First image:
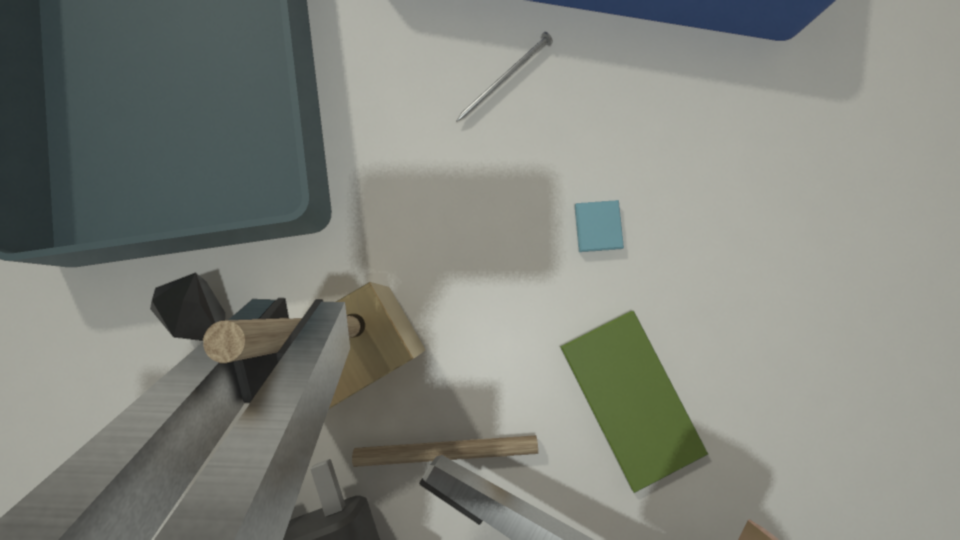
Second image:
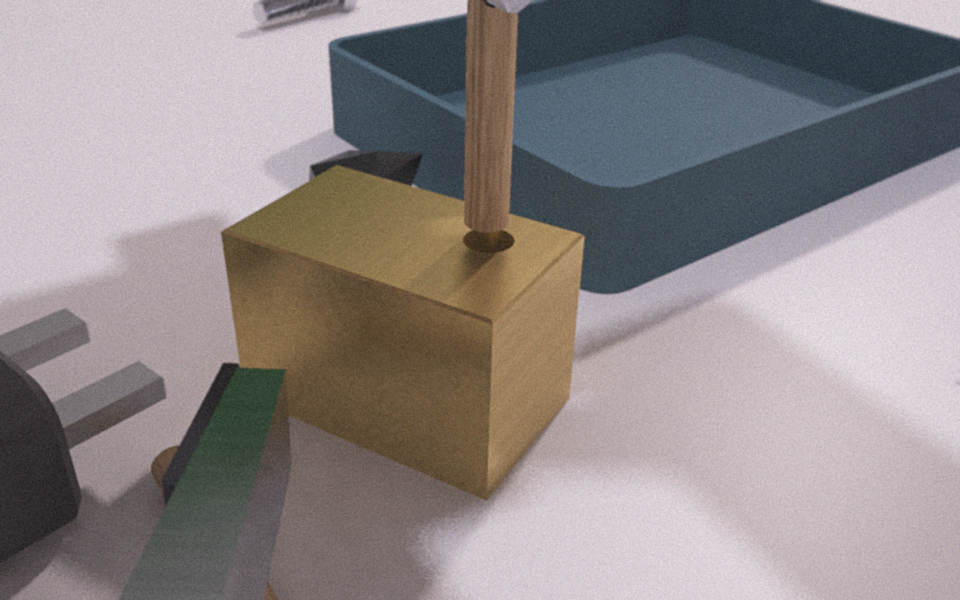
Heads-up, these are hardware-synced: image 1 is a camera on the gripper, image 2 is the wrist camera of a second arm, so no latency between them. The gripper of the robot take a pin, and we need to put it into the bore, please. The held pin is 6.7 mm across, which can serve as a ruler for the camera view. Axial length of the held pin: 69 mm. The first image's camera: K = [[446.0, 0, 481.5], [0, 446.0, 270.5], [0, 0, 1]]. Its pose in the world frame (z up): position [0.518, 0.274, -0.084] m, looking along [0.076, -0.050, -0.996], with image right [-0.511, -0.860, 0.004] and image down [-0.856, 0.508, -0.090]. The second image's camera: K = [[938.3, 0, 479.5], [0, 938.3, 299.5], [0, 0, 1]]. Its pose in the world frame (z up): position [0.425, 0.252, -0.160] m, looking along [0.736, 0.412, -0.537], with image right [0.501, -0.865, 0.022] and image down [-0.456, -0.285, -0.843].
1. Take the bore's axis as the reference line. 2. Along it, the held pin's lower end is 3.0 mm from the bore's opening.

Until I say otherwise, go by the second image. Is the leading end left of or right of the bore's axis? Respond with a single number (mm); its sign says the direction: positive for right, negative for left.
0
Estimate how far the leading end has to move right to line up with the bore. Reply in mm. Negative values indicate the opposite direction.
0
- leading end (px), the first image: (349, 326)
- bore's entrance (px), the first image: (353, 325)
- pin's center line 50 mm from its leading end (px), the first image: (277, 335)
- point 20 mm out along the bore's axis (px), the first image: (332, 327)
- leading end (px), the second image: (486, 221)
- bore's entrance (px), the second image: (488, 240)
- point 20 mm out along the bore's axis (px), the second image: (492, 115)
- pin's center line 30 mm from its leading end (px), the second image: (492, 22)
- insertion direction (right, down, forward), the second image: [-0.02, 0.84, 0.54]
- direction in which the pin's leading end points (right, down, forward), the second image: [-0.02, 0.84, 0.54]
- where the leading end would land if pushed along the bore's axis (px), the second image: (485, 239)
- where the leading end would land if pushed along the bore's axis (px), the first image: (351, 326)
